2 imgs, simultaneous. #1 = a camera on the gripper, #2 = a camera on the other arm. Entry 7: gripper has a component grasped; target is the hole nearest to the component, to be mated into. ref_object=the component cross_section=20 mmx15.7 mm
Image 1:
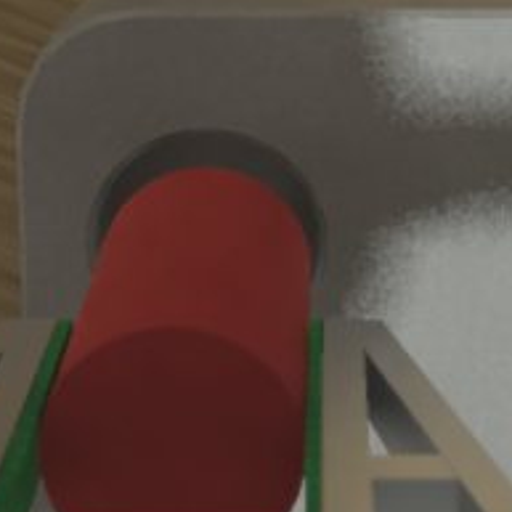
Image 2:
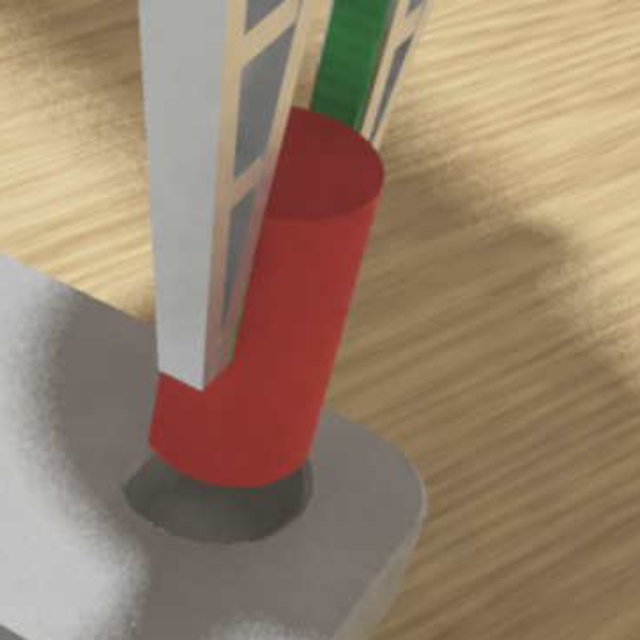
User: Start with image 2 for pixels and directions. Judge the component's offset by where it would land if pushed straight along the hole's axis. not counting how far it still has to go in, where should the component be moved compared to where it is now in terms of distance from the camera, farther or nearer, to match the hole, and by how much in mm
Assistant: farther, 0.8 mm

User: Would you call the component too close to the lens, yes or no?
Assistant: Yes

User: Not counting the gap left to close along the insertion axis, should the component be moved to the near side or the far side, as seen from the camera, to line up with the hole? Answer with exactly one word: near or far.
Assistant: far

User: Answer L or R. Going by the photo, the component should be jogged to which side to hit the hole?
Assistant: L
